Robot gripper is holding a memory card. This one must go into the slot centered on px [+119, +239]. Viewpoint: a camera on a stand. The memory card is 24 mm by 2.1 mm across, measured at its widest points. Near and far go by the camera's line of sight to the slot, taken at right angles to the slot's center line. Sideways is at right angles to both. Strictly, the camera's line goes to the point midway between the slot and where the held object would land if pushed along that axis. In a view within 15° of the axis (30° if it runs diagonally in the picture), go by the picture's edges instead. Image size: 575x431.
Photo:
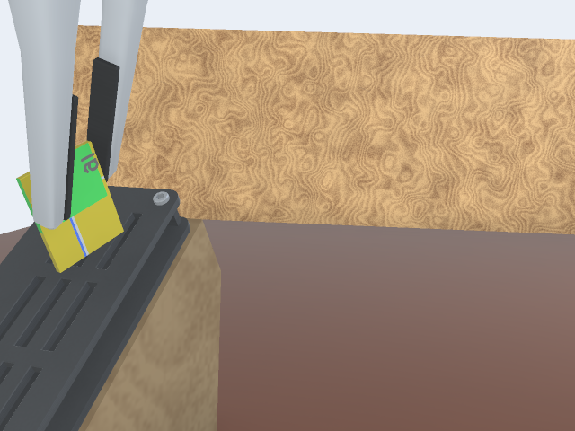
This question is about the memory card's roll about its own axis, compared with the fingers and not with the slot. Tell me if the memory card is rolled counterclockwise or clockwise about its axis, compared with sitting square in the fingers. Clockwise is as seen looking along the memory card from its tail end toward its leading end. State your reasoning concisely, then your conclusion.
Across its leading end, its midline runs from [58, 272] to [122, 230]
Square in the fingers, that would run from [69, 275] to [112, 229]
So it's rolled about 21° clockwise
Answer: clockwise
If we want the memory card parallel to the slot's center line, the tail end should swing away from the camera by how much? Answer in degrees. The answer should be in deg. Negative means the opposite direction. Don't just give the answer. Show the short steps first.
If it were straight, the memory card would be seen about 52° from end-on
It's seen about 61° from end-on
Its tail end leans 61 - 52 = 9° away from the camera, so its leading end points toward the camera
Answer: -9
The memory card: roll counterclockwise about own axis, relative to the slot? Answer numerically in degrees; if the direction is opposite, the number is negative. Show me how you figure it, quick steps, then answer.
Across its leading end, its midline runs from [58, 272] to [122, 230]
Matched to the slot, that would run from [69, 275] to [112, 229]
So it's rolled about 21° clockwise
Answer: -21
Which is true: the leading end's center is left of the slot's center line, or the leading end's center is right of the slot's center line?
left
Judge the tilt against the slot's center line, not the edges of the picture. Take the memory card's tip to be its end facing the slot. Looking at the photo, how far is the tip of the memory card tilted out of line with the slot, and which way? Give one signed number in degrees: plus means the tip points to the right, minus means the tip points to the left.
-5°
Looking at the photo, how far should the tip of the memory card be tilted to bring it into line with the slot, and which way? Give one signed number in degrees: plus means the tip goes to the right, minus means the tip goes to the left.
5°
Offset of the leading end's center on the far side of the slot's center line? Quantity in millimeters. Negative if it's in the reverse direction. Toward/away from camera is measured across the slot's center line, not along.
-8.8
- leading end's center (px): [91, 251]
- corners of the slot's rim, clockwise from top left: [132, 212], [142, 213], [106, 269], [95, 267]
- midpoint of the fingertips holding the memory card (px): [77, 196]
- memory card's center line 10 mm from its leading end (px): [80, 223]
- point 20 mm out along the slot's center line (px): [97, 193]
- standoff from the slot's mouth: 7.6 mm
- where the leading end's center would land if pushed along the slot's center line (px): [100, 268]
